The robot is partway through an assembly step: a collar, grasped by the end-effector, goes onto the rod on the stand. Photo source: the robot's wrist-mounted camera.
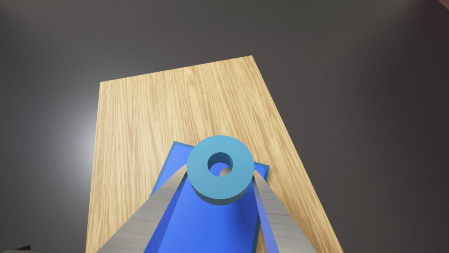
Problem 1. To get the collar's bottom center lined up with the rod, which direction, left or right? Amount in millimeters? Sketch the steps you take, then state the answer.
Bottom at [220, 173], rod at [228, 175]
Gap along the axis ≈ 3.4 mm
Pushed straight on, it lands at [220, 174]
Its miss has a component of 8.1 px left
Scale that way ≈ 1.2 px/mm
Offset = 8.1 / 1.2 = 6.8 mm
=> right, 6.8 mm
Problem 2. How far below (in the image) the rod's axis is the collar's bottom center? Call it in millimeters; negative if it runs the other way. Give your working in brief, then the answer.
Bottom at [220, 173], rod at [228, 175]
Gap along the axis ≈ 3.4 mm
Pushed straight on, it lands at [220, 174]
Its miss has a component of 1.3 px up in the image
Scale that way ≈ 1.2 px/mm
Offset = 1.3 / 1.2 = 1.1 mm
=> -1.1
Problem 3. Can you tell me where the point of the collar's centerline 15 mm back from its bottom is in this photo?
[220, 166]
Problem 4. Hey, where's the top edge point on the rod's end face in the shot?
[228, 167]
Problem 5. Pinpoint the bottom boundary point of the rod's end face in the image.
[228, 185]
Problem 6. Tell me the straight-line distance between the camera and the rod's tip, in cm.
16.6 cm
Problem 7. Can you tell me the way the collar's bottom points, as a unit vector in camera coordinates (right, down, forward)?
[-0.01, 0.57, 0.82]
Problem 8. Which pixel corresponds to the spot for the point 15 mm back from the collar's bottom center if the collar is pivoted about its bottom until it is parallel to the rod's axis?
[220, 168]
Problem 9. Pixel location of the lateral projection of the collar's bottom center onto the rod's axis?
[228, 174]
